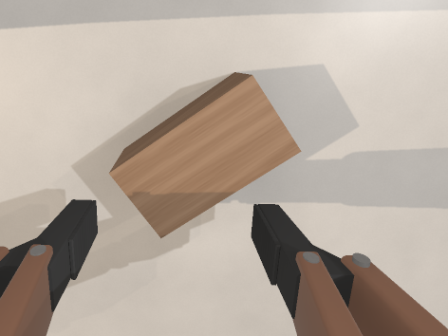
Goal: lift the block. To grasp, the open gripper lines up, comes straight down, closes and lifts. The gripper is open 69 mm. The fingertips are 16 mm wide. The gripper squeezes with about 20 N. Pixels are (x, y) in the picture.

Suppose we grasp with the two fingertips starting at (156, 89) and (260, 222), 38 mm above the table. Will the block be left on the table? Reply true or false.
true
